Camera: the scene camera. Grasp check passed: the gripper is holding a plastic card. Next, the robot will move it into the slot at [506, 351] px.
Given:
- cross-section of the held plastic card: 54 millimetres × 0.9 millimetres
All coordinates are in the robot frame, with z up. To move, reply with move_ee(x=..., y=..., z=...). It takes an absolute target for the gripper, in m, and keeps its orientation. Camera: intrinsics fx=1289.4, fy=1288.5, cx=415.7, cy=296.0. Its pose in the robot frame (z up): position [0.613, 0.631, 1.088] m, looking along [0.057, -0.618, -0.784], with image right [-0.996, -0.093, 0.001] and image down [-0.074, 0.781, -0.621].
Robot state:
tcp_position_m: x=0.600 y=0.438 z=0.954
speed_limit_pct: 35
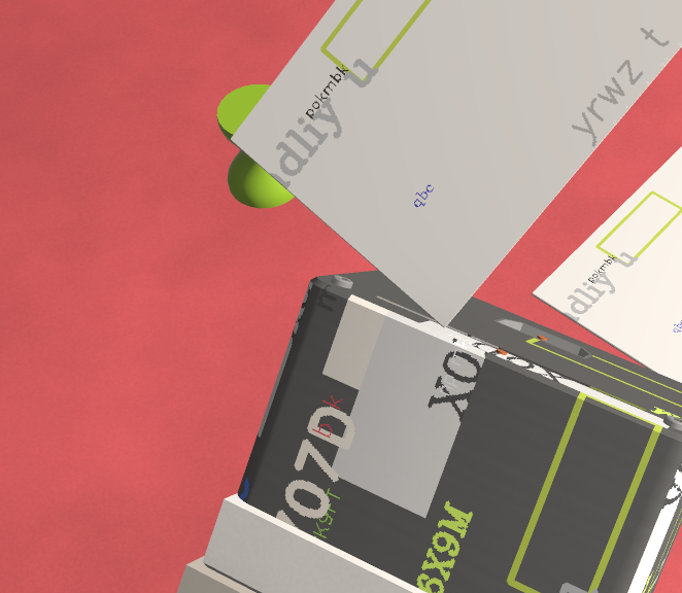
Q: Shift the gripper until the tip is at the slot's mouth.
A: move_ee(x=0.567, y=0.455, z=0.943)

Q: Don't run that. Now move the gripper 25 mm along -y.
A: move_ee(x=0.600, y=0.413, z=0.954)
